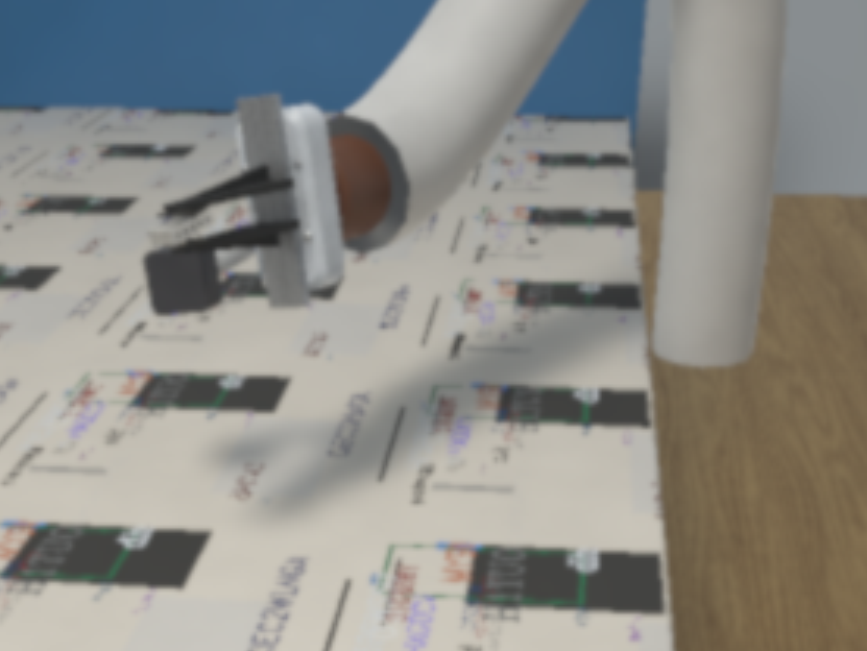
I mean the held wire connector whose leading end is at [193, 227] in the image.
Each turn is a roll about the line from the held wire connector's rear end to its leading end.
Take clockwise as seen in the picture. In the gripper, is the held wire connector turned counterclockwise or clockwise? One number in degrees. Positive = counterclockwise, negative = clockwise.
15.0
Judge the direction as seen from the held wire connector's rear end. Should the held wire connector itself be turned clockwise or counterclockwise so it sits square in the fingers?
Counterclockwise
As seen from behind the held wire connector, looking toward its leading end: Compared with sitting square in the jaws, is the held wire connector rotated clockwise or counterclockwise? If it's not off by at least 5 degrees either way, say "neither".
Clockwise
